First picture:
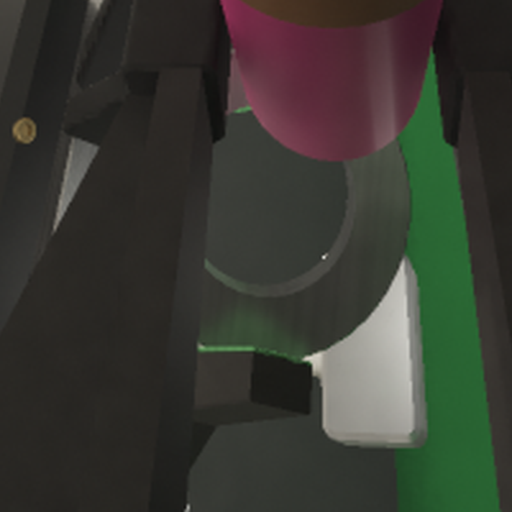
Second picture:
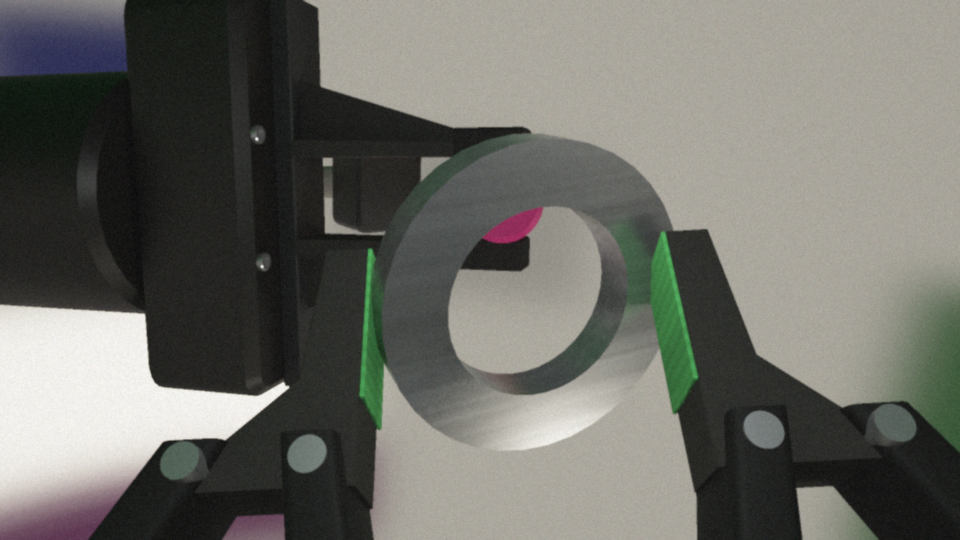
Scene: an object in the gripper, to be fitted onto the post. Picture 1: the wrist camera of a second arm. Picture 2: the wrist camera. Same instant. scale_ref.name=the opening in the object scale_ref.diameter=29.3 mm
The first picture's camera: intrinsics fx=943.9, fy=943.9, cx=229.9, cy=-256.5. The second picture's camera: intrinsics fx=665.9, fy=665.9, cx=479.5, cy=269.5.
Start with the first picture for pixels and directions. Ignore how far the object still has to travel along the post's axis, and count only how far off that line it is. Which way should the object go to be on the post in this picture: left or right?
right

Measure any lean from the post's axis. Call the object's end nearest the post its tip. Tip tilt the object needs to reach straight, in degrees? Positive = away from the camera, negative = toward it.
+20.2°

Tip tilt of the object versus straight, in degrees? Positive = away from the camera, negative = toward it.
-20.2°

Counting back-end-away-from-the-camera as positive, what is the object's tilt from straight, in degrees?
20.2 degrees

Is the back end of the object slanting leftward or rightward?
It slants leftward.

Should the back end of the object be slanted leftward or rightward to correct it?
It should be slanted rightward.

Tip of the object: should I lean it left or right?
Left.
